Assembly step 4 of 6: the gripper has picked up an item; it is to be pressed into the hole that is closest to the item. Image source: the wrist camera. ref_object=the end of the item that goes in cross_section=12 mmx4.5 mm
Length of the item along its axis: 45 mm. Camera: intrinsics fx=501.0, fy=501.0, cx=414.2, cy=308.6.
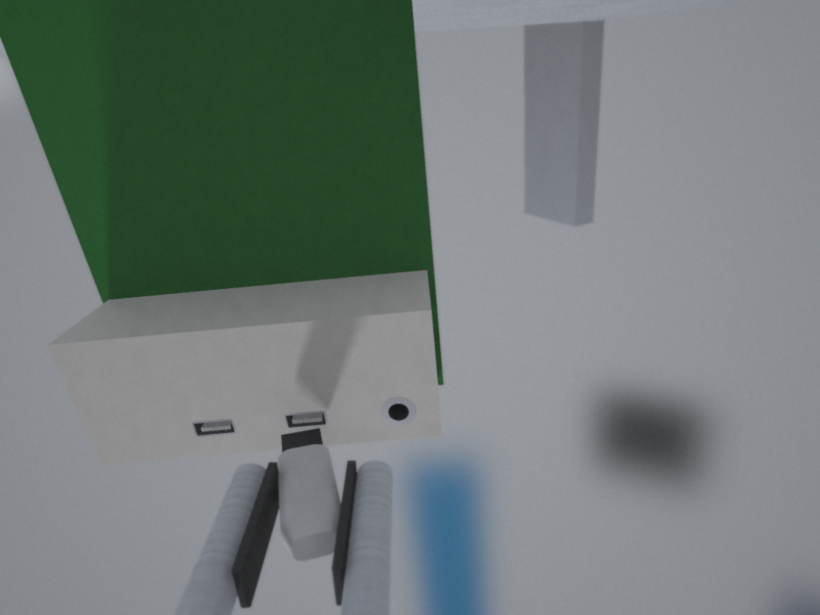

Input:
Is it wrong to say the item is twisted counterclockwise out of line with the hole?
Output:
Yes

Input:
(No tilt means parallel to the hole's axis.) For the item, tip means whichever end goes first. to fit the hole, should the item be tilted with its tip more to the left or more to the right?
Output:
right

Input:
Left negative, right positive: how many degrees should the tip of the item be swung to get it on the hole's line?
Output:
13.2°

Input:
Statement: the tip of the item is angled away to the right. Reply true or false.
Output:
false

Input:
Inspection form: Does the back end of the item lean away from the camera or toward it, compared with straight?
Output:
The back end leans 8.5° toward the camera.

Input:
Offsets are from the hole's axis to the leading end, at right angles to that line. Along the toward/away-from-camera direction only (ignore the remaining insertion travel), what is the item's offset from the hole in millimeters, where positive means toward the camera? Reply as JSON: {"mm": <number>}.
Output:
{"mm": -3.4}

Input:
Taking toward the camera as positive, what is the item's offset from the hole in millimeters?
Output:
-3.4 mm
